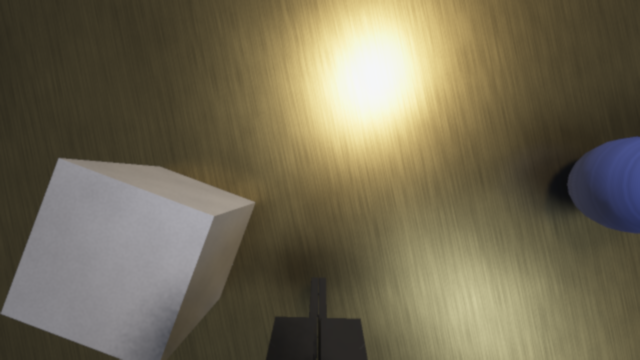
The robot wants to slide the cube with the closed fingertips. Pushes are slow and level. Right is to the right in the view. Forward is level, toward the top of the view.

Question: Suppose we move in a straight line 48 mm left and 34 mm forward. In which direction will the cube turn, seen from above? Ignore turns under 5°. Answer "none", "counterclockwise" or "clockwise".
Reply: counterclockwise

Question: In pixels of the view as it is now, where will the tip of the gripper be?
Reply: [210, 220]

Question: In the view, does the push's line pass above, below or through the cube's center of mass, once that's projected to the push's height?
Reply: Above it
